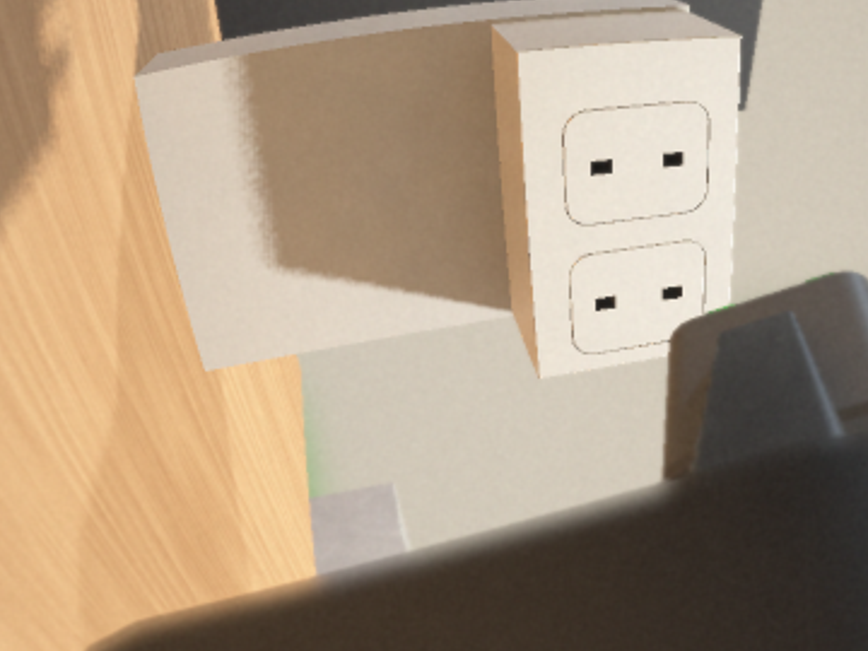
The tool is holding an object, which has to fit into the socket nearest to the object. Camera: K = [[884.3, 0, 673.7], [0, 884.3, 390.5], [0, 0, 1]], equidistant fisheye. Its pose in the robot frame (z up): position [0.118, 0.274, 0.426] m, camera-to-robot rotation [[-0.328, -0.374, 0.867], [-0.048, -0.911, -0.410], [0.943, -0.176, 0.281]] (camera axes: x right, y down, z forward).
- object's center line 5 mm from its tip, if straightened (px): (782, 310)

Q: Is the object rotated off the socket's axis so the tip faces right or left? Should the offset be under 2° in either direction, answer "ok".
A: right

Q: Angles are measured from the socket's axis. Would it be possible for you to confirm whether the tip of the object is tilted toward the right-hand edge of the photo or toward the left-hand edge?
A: It is tilted toward the right-hand edge.

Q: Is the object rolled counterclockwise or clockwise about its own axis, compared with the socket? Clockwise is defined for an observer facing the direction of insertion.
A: counterclockwise

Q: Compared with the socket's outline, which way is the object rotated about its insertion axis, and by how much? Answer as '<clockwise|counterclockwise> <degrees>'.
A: counterclockwise 21.1

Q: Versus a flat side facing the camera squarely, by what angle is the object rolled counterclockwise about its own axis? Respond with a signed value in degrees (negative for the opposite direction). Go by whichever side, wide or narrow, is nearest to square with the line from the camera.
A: 9.0

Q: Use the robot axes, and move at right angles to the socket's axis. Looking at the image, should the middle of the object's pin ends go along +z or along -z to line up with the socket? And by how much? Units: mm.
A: -z, 2 mm
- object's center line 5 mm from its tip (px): (773, 309)

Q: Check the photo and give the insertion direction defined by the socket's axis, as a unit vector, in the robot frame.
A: [0.98, 0.18, 0.00]
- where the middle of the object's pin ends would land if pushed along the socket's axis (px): (644, 166)

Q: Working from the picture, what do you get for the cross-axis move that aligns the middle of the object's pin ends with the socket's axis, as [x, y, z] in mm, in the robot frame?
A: [-0.2, 1.1, -2.0]

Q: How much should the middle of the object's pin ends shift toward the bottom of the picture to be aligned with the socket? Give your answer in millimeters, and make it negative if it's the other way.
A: -1
